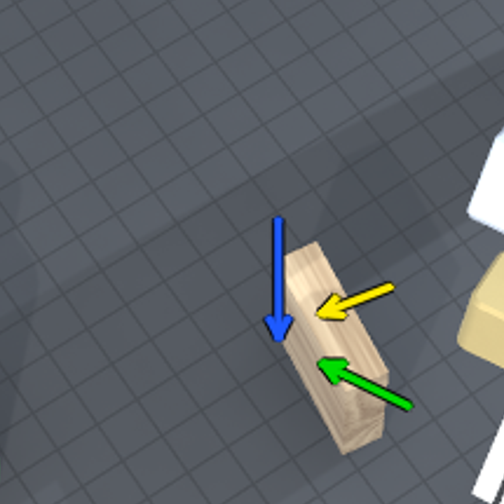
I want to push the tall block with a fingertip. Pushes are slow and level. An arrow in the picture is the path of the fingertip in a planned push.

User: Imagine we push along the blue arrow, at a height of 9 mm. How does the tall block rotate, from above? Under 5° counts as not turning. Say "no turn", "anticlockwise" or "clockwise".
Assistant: anticlockwise
